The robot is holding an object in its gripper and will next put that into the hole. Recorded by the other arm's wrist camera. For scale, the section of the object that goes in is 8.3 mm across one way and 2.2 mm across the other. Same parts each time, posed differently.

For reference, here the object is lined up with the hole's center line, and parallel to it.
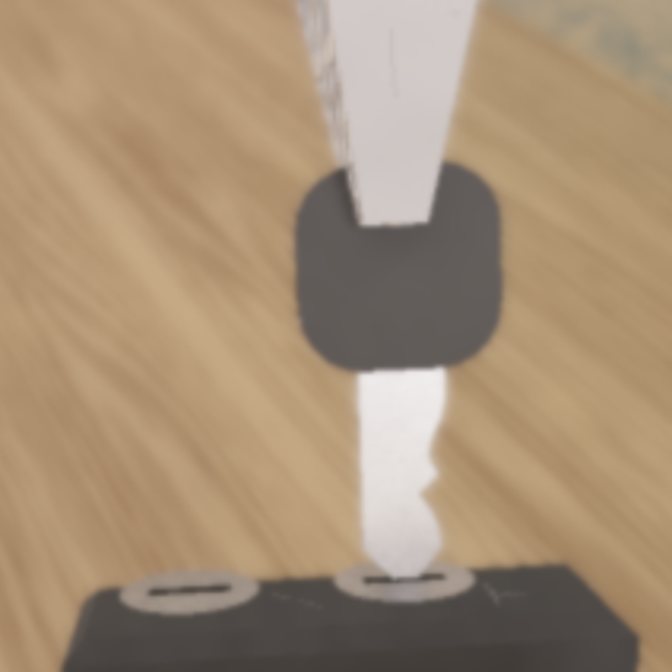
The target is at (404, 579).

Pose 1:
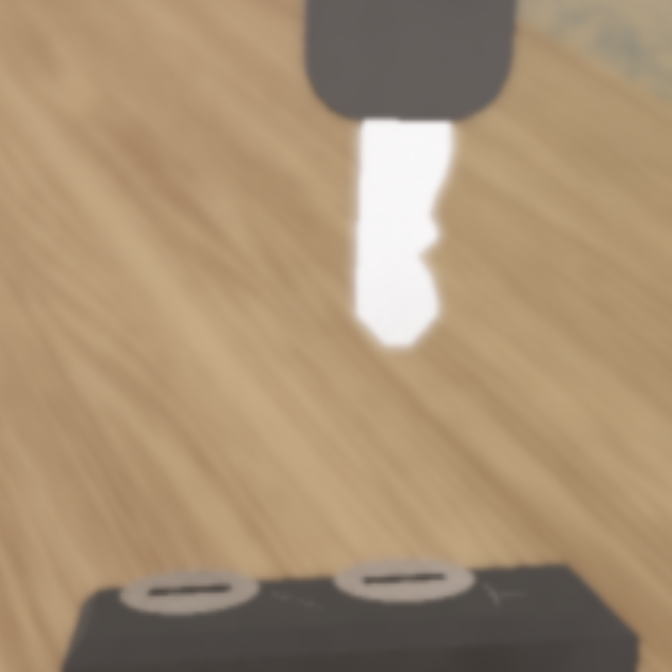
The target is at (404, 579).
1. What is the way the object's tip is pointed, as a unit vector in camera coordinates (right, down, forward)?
[-0.02, 0.98, 0.22]

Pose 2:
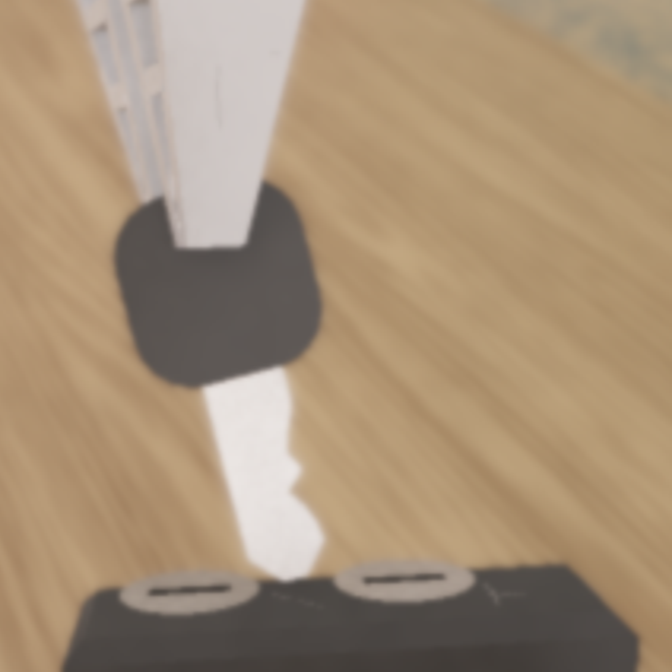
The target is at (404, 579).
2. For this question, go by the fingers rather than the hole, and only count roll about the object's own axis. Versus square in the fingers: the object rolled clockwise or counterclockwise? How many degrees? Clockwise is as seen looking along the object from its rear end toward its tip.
clockwise, 18°
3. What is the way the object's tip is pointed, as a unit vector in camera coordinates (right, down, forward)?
[0.25, 0.97, 0.02]

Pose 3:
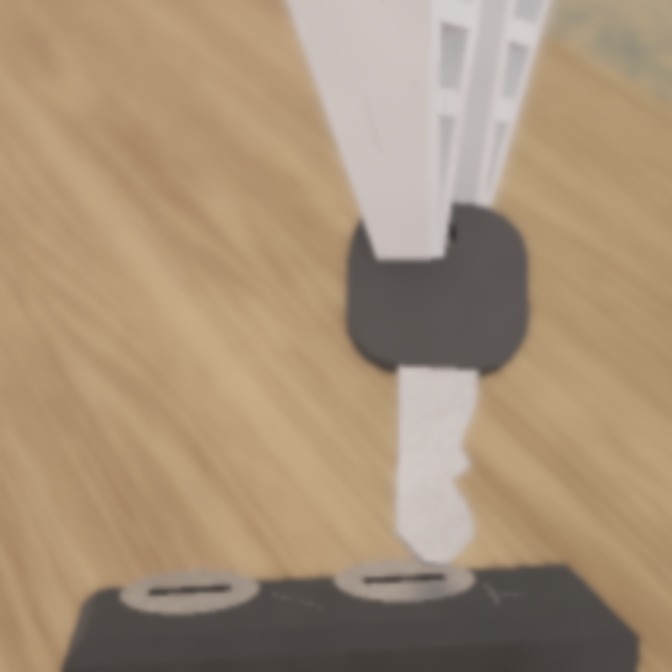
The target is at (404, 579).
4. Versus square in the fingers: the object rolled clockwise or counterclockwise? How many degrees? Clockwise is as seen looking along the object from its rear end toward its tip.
counterclockwise, 34°
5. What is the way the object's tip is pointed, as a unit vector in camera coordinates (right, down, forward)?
[-0.04, 0.96, -0.29]

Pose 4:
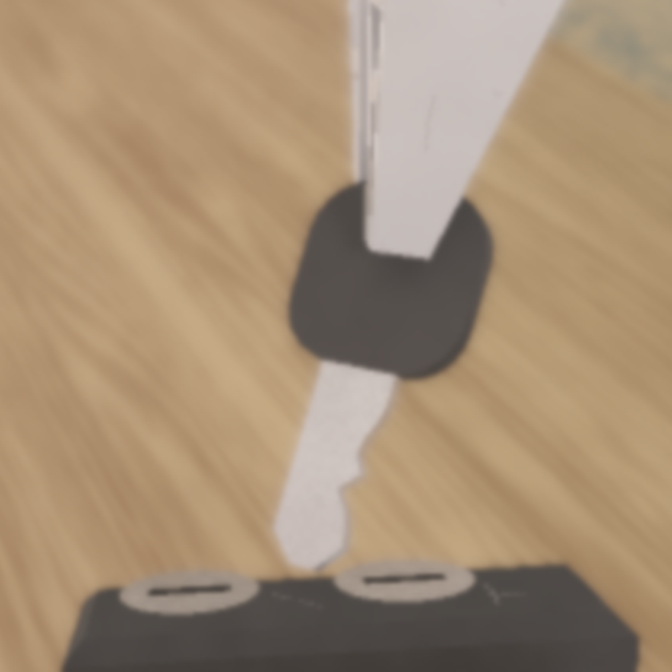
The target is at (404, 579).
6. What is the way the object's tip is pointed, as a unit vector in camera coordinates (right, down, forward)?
[-0.28, 0.96, -0.07]
